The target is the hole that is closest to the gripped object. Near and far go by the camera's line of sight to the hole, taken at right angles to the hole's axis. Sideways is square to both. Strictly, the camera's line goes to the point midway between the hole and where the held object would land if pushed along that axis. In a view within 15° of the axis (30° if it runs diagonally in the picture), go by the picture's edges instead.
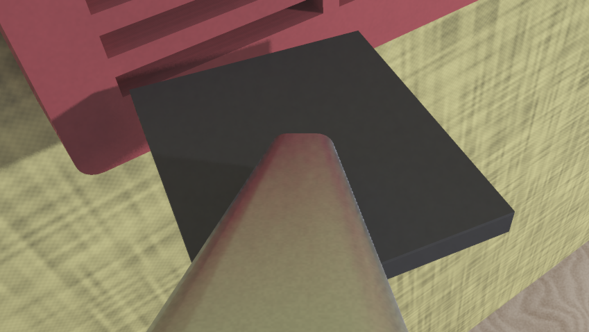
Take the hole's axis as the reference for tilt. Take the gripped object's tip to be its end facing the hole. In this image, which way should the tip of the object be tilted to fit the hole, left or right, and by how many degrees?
Left, 8 degrees
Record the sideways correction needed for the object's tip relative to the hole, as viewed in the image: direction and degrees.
Left, 8°
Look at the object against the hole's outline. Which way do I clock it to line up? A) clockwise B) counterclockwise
B
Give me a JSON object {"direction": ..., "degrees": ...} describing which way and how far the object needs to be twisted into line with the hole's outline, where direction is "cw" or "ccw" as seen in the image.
{"direction": "ccw", "degrees": 2}
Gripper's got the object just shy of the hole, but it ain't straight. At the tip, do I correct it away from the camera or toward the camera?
Toward
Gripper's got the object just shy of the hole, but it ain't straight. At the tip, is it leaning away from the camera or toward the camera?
Away
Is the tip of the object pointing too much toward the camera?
No
